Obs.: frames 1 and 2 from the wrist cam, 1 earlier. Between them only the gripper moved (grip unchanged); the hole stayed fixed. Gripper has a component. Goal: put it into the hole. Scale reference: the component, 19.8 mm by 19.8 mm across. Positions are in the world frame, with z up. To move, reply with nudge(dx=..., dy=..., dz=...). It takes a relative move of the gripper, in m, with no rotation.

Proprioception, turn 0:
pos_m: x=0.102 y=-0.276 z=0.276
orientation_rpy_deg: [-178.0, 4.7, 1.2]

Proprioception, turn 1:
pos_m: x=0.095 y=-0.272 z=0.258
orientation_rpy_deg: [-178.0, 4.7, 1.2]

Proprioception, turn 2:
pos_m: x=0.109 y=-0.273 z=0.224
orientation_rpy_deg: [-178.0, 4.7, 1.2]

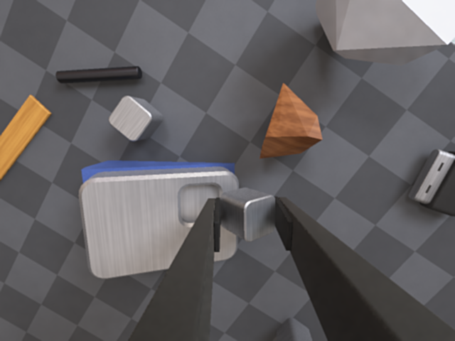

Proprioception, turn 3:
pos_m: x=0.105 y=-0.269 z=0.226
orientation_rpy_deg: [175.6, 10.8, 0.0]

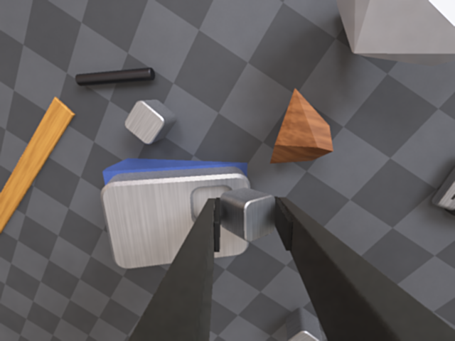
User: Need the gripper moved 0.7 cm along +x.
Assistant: nudge(dx=0.007, dy=0.000, dz=0.000)
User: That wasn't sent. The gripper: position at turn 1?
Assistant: x=0.095 y=-0.272 z=0.258
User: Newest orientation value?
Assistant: [175.6, 10.8, 0.0]
